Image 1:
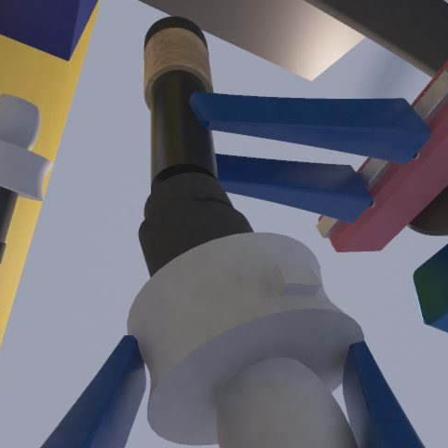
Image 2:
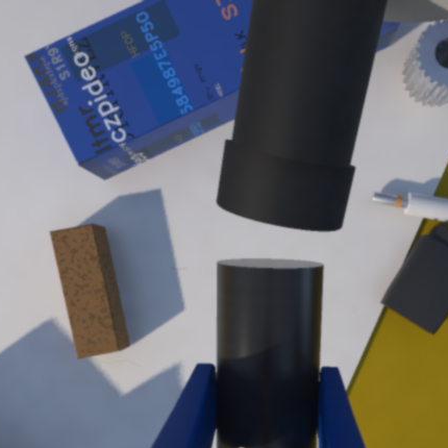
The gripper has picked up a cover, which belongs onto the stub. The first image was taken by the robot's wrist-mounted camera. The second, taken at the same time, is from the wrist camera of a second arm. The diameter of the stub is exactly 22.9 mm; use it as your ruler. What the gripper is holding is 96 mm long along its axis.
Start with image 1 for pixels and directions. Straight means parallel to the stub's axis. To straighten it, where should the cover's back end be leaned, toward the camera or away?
It should be leaned away from the camera.

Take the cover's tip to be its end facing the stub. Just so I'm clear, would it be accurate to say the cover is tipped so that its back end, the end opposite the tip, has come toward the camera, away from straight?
Yes

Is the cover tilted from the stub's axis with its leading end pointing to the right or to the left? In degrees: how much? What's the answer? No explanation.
12 degrees left

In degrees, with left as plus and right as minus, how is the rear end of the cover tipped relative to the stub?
-12°

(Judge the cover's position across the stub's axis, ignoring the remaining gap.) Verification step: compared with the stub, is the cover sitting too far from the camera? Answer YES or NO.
NO

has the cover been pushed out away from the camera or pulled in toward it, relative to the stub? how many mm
pulled in toward the camera, 1.9 mm

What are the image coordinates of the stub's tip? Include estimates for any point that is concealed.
(185, 191)

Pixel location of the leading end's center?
(186, 208)

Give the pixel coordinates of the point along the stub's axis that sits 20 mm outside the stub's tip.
(188, 234)

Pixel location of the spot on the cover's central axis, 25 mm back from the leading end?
(208, 261)

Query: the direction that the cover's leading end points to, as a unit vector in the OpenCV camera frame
[-0.35, -0.70, 0.62]

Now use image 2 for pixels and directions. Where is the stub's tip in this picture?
(270, 262)

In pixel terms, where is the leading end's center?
(279, 214)

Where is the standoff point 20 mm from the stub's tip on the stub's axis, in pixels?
(272, 166)

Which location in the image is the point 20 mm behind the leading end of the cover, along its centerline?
(298, 116)

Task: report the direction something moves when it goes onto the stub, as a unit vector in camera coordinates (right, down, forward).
[-0.03, 0.98, 0.18]

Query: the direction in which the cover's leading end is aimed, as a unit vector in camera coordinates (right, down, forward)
[-0.20, 0.92, 0.33]

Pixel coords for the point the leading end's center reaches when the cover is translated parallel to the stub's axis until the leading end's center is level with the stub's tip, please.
(278, 262)

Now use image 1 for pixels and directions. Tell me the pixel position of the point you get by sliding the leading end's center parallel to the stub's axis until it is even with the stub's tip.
(185, 186)

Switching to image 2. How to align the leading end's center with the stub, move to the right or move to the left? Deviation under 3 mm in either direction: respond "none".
none

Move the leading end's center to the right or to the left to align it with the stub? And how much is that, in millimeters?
1.7 mm left
